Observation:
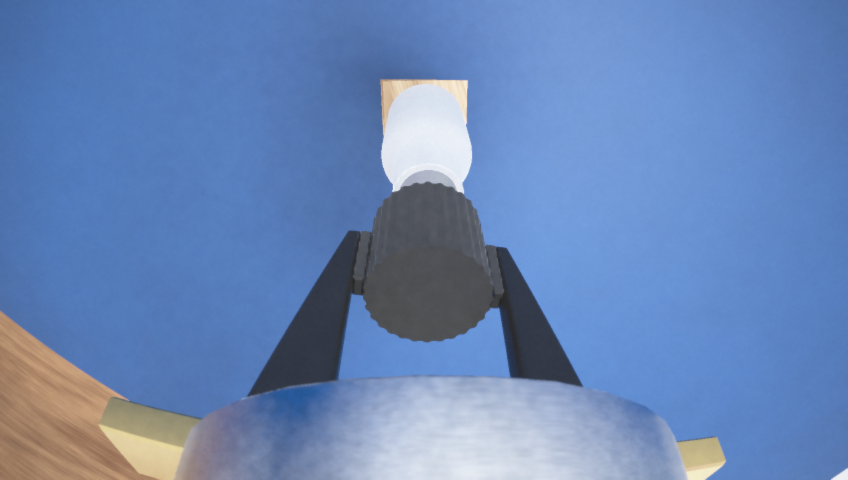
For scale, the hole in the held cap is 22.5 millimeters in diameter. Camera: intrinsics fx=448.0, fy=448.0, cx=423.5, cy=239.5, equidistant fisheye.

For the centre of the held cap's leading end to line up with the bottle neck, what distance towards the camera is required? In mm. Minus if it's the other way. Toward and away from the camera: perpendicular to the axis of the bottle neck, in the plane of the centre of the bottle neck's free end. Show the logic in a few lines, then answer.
Leading end at (426, 229), bottle neck at (428, 196)
Gap along the axis ≈ 16.2 mm
Pushed straight on, it lands at (426, 198)
Its miss has a component of 1.8 px away from the camera
Scale that way ≈ 3.05 px/mm
Offset = 1.8 / 3.05 = 0.6 mm
Answer: 0.6

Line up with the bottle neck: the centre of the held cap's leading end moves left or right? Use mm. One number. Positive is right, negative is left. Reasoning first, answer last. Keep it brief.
Leading end at (426, 229), bottle neck at (428, 196)
Gap along the axis ≈ 16.2 mm
Pushed straight on, it lands at (426, 198)
Its miss has a component of 2.3 px left
Scale that way ≈ 3.5 px/mm
Offset = 2.3 / 3.5 = 0.7 mm
Answer: 0.7

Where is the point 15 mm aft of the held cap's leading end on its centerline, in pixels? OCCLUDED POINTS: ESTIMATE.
(427, 265)

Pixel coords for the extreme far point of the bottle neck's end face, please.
(429, 225)

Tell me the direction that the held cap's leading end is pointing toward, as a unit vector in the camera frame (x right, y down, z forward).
[-0.01, -0.57, 0.82]

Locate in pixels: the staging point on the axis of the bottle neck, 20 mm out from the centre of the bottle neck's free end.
(429, 235)
